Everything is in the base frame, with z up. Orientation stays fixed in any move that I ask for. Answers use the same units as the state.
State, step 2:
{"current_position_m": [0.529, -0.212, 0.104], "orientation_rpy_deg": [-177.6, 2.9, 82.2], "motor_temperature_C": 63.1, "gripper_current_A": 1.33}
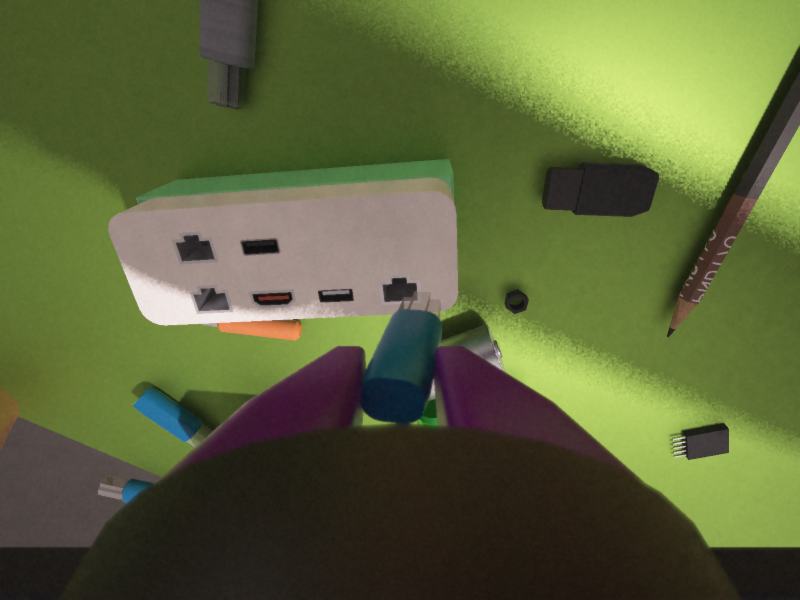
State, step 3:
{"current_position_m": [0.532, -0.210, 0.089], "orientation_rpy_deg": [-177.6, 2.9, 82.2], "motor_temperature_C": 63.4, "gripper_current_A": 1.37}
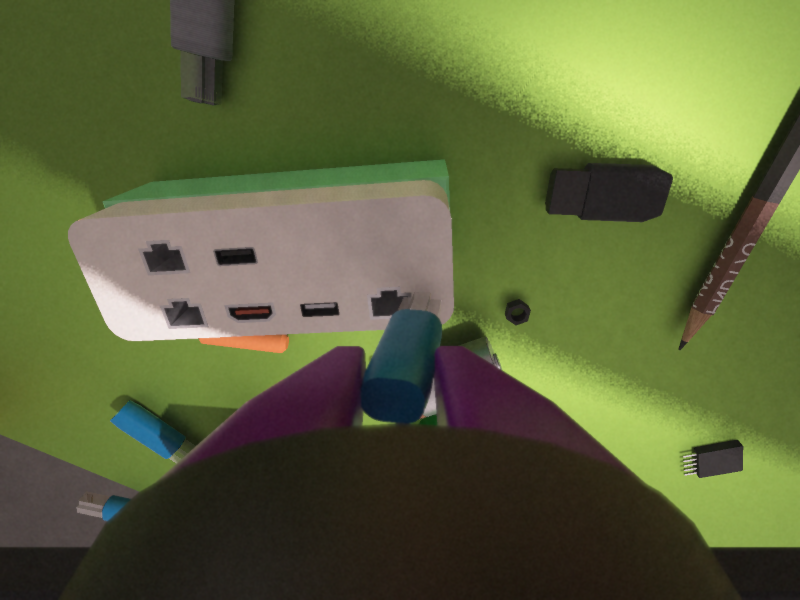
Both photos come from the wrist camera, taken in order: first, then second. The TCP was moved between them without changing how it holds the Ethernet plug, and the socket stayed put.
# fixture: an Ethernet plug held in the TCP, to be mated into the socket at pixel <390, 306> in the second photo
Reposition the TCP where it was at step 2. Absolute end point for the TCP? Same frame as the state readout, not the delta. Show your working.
Now at [0.532, -0.210, 0.089]
Move by [-0.003, -0.002, 0.015]
x: 0.532 - 0.003 = 0.529
y: -0.210 - 0.002 = -0.212
z: 0.089 + 0.015 = 0.104
So: [0.529, -0.212, 0.104]
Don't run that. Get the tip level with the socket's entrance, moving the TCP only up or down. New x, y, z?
[0.532, -0.210, 0.086]
